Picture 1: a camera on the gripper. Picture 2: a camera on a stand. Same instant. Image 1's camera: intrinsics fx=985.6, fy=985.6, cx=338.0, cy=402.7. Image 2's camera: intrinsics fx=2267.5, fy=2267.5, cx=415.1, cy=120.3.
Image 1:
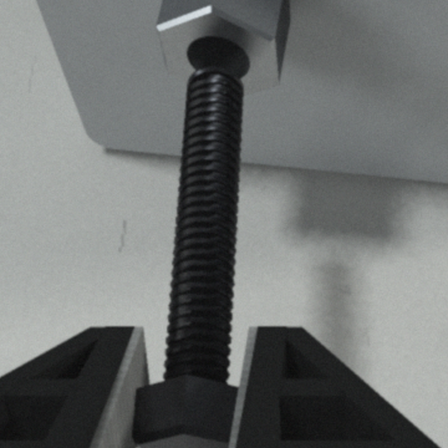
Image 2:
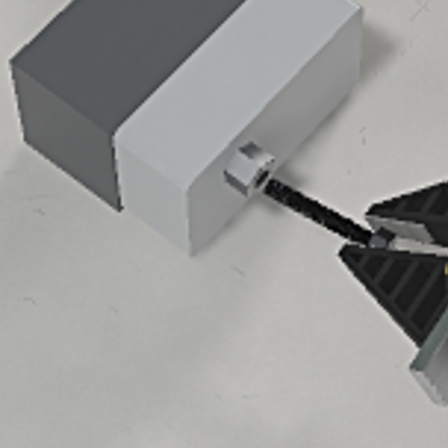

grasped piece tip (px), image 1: (215, 85)
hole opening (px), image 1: (218, 59)
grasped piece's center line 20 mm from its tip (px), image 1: (204, 249)
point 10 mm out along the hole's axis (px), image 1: (201, 138)
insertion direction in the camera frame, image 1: [0.12, -0.92, 0.38]
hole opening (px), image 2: (262, 178)
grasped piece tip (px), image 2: (267, 185)
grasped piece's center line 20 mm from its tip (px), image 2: (326, 217)
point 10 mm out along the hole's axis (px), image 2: (288, 198)
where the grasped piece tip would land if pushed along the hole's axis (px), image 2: (261, 181)
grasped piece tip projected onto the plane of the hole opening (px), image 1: (219, 68)

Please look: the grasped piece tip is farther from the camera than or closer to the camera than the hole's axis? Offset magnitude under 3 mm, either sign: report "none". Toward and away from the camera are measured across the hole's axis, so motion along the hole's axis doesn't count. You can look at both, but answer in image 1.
none

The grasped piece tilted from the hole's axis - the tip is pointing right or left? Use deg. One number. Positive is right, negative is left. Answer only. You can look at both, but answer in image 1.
-6

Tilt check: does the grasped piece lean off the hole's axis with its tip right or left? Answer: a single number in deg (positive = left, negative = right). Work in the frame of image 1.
6

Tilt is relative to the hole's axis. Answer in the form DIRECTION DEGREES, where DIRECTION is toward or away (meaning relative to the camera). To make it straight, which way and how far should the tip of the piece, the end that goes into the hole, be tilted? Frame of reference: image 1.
toward 4

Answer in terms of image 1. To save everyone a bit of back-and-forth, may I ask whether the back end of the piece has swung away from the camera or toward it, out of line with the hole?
Toward
